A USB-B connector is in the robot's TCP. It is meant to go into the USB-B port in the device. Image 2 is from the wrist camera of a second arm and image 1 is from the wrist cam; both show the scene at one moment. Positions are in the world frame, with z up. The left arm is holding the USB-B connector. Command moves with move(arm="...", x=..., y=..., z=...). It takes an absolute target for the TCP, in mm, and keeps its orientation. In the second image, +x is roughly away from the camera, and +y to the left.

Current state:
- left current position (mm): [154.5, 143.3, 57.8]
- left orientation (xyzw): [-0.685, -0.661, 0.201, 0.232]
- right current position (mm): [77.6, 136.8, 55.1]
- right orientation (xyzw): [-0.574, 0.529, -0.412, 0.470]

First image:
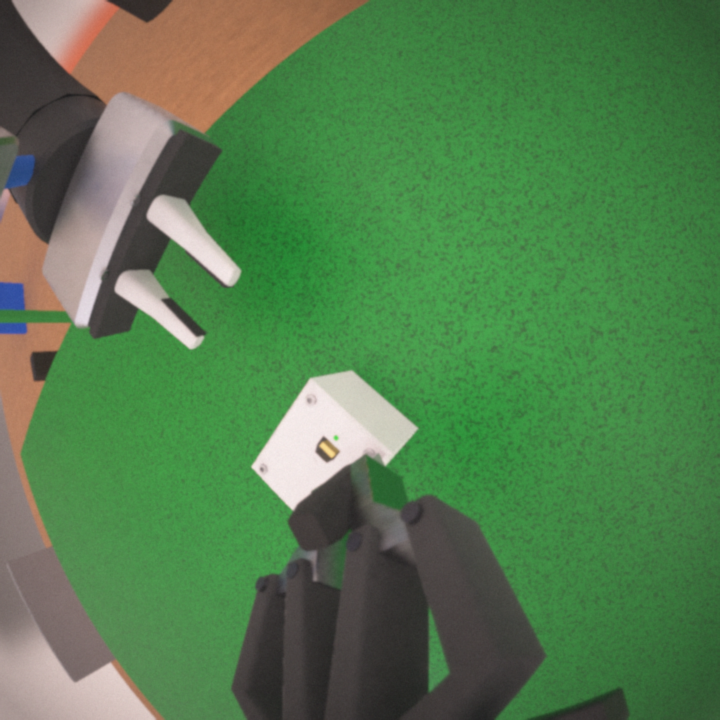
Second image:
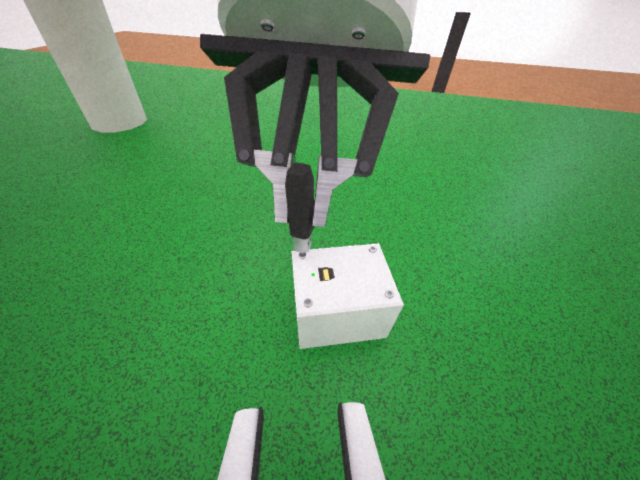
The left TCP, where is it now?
[154.5, 143.3, 57.8]
